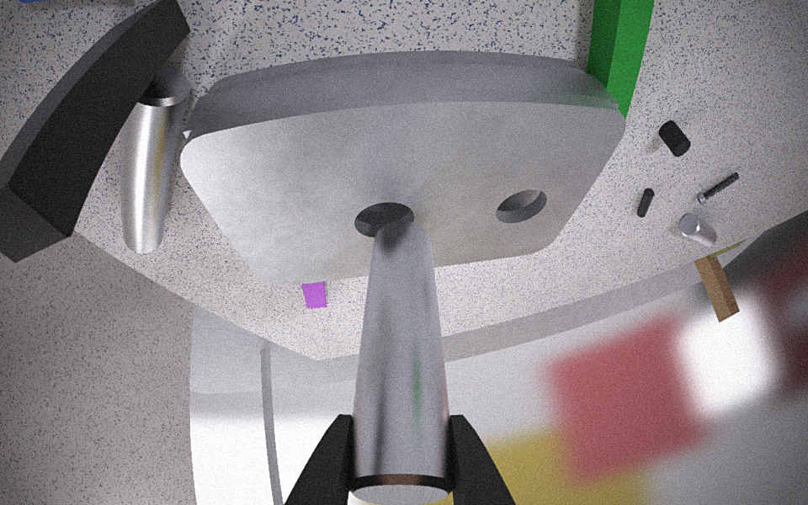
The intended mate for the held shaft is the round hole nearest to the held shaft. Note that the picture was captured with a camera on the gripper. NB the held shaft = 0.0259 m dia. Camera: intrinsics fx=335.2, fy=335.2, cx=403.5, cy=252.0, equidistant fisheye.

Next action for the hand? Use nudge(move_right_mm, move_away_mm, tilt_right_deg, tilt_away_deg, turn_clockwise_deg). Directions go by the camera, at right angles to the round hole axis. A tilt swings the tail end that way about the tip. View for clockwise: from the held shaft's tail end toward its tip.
nudge(-6.1, -12.1, 6, 27, 0)
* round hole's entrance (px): (384, 221)
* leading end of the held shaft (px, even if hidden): (402, 243)
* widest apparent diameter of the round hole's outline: 60 px
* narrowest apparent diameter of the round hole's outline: 35 px
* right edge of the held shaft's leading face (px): (426, 240)
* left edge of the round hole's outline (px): (354, 226)
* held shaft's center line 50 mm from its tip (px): (401, 324)
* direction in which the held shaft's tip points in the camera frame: [0.00, -0.57, 0.82]
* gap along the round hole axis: 0.005 m
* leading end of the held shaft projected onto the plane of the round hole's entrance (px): (400, 233)
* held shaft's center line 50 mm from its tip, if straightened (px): (421, 351)
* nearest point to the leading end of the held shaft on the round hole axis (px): (386, 231)
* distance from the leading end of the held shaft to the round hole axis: 0.014 m
